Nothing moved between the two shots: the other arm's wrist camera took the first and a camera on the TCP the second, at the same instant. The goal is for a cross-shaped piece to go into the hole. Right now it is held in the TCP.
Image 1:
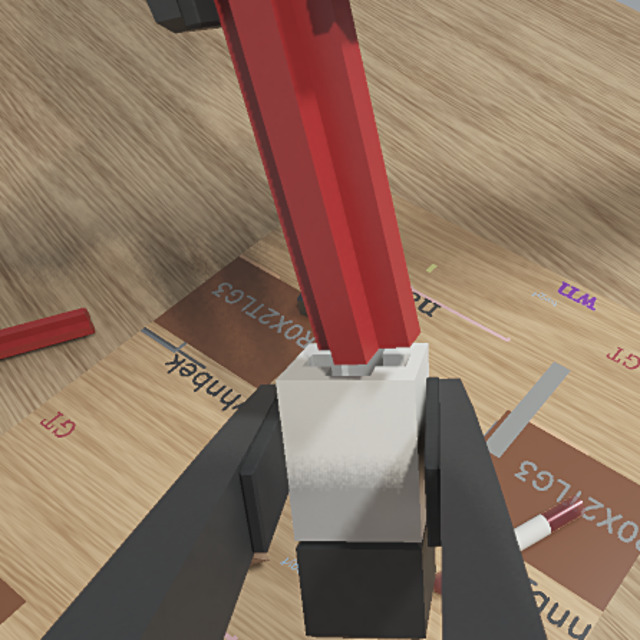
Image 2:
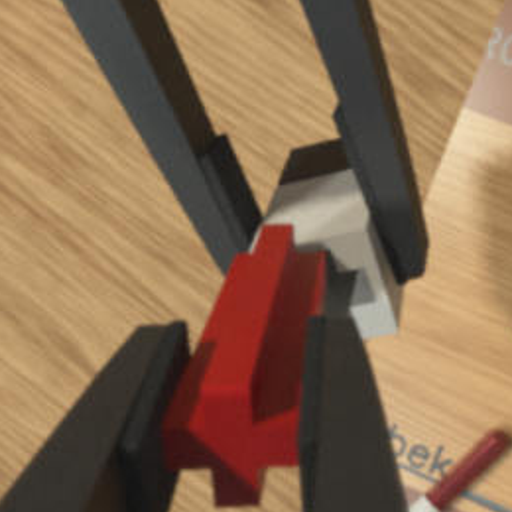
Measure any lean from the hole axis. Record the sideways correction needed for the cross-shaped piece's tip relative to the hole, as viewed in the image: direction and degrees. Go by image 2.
Right, 1.6°

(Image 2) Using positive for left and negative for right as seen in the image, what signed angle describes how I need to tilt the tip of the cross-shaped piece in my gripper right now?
-1.6°

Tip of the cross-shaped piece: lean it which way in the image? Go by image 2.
Right

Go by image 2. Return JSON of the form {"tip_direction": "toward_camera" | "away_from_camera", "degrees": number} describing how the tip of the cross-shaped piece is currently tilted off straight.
{"tip_direction": "away_from_camera", "degrees": 12.7}

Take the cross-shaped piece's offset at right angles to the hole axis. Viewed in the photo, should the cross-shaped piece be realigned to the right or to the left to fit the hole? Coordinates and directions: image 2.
Right

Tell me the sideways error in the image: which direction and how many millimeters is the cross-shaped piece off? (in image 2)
Left, 9.6 mm

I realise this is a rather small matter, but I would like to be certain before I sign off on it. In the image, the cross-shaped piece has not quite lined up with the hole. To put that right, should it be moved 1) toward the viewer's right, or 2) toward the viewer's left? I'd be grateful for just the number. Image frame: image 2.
1

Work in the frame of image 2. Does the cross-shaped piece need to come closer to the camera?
No.

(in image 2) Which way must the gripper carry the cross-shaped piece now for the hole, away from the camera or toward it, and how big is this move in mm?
Away from the camera, 6.7 mm.

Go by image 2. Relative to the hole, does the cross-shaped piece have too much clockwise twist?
Yes.
